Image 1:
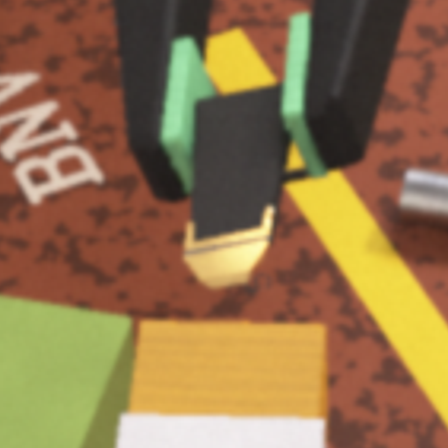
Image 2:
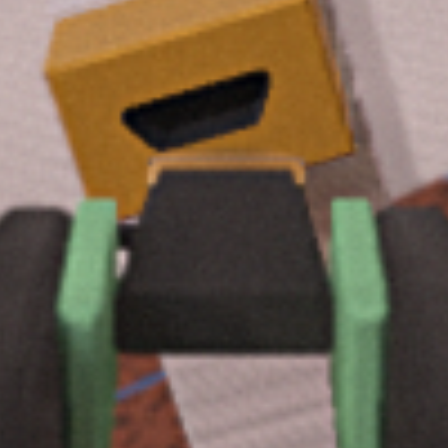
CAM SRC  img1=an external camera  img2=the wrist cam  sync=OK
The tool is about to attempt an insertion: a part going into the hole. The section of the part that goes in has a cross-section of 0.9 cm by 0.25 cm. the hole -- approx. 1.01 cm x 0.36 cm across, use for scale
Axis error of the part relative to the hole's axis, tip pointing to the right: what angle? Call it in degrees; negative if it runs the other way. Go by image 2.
0
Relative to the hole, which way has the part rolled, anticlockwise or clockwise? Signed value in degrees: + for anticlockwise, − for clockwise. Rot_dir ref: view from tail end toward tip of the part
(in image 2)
-17
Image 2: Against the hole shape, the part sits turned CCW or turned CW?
CW
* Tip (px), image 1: (227, 280)
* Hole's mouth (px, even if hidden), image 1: (235, 360)
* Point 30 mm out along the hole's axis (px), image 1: (256, 149)
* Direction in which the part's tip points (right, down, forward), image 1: [-0.04, 0.71, -0.70]
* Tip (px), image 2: (226, 161)
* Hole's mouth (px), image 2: (200, 114)
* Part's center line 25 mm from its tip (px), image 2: (224, 313)
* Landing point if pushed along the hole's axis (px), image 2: (226, 109)
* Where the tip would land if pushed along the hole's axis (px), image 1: (218, 360)
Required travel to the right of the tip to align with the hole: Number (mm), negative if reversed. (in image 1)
1.6
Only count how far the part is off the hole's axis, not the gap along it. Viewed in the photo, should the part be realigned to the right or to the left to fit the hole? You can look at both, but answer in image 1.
Right
